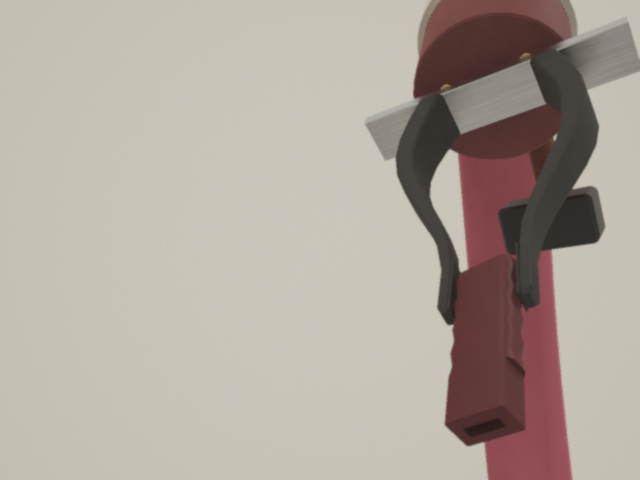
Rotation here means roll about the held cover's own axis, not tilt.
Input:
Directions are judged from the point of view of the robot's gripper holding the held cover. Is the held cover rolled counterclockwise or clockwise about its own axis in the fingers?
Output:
clockwise
